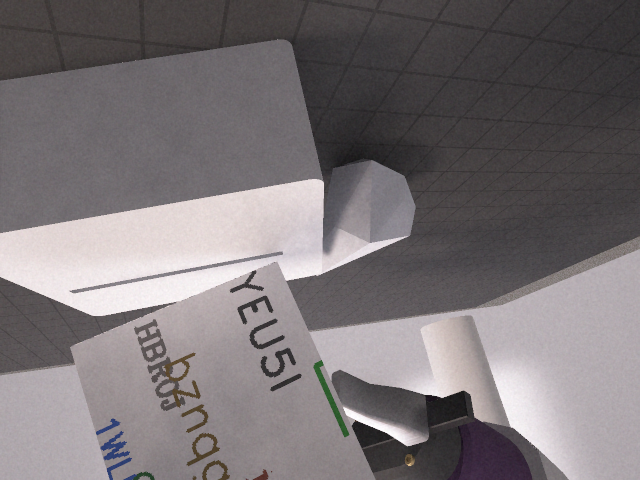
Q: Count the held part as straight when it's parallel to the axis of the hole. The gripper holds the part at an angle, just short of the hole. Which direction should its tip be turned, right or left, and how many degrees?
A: Right, 15 degrees
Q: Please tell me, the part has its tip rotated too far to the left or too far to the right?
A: Too far to the left.
